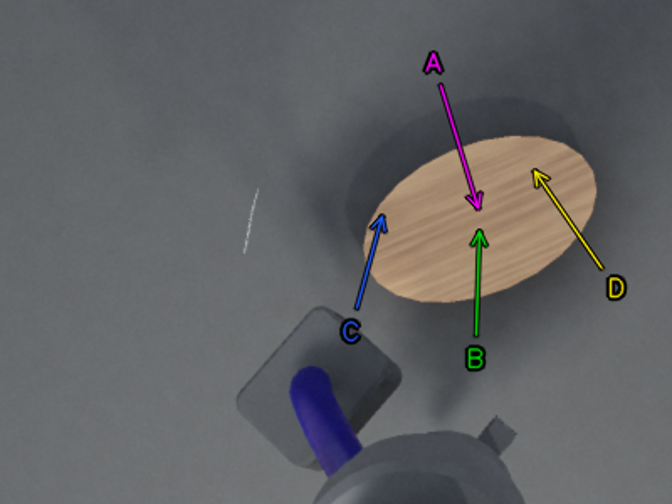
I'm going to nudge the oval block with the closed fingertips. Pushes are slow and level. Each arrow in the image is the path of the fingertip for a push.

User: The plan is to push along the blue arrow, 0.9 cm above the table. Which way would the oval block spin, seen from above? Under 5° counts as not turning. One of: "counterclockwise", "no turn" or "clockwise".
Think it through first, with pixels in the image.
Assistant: The push goes from (356, 308) to (381, 216).
In the image, it goes mostly up.
The center of mass is at (479, 219).
The push's line passes left of the center of mass.
Pushing up, left of the center of mass, turns it clockwise.
Answer: clockwise
